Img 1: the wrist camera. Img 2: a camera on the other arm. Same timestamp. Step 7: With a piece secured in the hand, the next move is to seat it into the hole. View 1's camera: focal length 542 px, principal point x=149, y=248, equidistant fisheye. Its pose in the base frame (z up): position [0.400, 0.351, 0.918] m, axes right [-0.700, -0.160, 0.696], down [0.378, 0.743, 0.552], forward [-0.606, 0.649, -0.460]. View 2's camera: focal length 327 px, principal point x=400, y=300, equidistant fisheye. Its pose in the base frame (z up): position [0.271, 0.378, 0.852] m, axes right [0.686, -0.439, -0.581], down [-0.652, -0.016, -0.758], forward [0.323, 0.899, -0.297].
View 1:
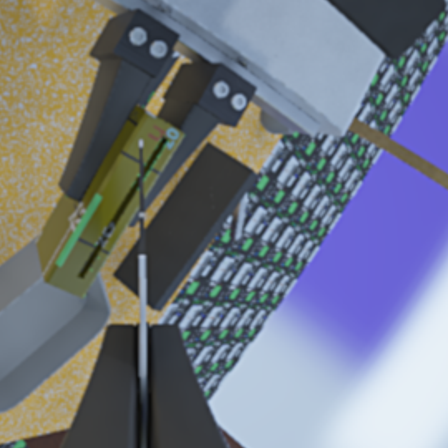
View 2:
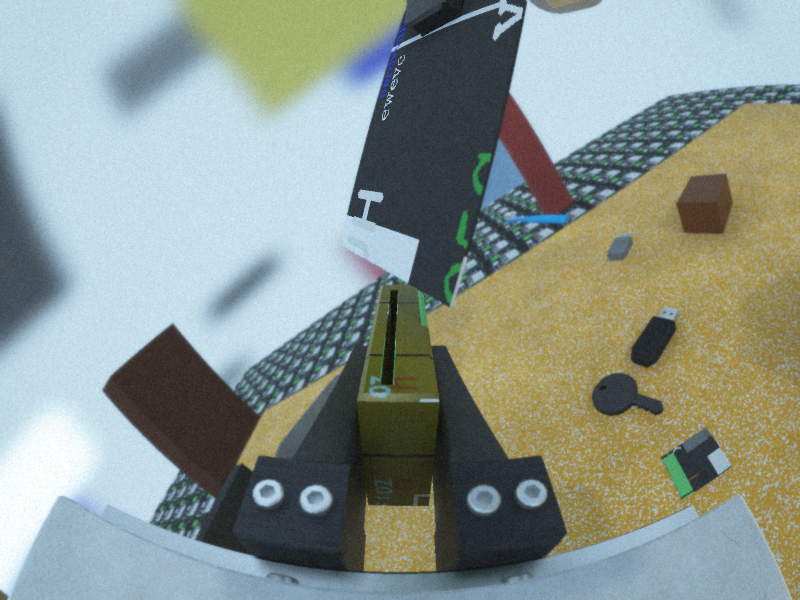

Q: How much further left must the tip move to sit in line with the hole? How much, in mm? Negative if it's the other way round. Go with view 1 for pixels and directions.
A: 3
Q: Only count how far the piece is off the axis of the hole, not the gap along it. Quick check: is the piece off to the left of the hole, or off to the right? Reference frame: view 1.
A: It's off to the right.
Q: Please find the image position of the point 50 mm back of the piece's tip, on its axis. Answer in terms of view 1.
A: x=142, y=305
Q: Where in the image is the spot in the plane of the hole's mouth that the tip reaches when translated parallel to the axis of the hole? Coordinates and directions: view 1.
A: x=129, y=209
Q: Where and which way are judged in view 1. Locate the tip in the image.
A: x=141, y=227
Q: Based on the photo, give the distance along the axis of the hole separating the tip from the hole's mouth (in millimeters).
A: 16 mm
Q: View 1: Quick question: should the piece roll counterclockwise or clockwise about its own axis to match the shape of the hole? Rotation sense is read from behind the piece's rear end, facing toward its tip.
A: clockwise
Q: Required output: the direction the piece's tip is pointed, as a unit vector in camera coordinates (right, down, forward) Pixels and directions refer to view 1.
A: [-0.02, -0.38, 0.93]
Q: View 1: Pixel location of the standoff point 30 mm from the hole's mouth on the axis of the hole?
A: x=145, y=246
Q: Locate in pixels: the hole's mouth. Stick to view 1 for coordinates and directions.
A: x=121, y=209
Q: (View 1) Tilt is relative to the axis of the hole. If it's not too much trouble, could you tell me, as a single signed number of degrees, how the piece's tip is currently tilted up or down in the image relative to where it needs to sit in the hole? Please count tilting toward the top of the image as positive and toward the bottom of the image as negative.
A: -3°
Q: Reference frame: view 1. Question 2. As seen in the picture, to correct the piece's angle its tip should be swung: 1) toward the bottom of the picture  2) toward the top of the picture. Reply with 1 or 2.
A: 2
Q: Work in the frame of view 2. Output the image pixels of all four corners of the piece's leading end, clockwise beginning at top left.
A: x=341, y=246, x=344, y=246, x=448, y=305, x=444, y=305
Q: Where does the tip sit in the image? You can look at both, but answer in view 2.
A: x=381, y=268
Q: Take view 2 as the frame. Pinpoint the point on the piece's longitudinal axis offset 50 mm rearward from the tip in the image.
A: x=430, y=80
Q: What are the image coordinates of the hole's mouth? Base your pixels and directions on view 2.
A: x=391, y=323
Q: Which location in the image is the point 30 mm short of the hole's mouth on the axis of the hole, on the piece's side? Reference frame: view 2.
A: x=390, y=211
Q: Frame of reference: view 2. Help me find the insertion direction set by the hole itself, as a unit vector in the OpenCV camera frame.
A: [0.00, 0.93, 0.36]
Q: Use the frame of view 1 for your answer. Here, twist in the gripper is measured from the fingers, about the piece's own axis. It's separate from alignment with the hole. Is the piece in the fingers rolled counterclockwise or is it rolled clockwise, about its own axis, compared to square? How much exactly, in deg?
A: 0°
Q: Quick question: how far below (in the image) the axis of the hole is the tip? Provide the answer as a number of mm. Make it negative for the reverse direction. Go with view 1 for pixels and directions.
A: 0
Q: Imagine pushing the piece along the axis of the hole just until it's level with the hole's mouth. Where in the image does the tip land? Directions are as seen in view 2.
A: x=382, y=325
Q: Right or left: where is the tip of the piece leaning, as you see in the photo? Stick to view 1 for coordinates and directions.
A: right
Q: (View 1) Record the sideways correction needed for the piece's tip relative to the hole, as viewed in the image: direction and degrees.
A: Left, 15°
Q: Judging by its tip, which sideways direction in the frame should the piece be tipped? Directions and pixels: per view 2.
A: Right
